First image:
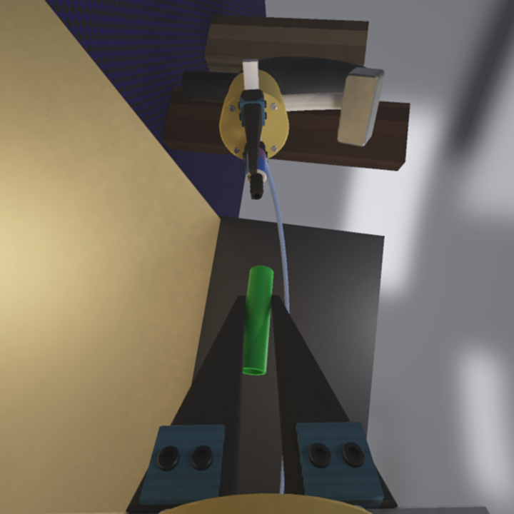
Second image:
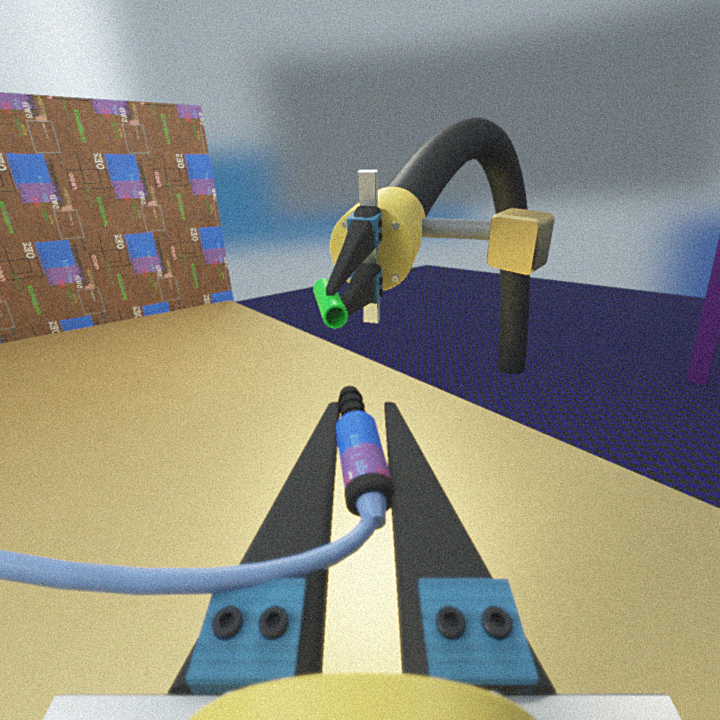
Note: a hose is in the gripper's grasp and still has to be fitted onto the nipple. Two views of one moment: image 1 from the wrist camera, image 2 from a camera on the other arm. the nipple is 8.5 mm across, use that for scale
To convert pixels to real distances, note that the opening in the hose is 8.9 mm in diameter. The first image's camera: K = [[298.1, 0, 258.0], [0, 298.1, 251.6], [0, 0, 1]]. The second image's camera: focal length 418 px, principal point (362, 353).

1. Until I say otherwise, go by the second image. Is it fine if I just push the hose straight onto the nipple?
Not yet. Swing the hose's rear end 4 degrees to the right and 6 degrees toward the viewer, pivoting on its leading end. Move the hose 1 mm to the left and 2 mm away from the viewer. Then push it straight on.
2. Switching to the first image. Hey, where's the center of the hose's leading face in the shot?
(261, 271)
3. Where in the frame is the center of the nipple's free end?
(256, 195)
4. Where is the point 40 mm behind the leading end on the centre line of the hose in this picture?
(253, 354)
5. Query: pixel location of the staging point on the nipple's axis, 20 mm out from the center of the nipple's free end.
(257, 219)
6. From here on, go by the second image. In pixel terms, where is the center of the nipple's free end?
(349, 393)
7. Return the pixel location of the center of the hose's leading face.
(335, 316)
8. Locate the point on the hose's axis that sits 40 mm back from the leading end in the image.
(325, 291)
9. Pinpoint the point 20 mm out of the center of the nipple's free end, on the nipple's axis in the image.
(342, 362)
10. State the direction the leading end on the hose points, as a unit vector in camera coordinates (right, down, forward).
[0.20, 0.41, -0.89]
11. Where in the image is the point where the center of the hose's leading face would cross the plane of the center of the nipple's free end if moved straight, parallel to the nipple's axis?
(351, 389)
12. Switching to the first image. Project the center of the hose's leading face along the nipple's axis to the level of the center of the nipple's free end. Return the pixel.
(259, 194)
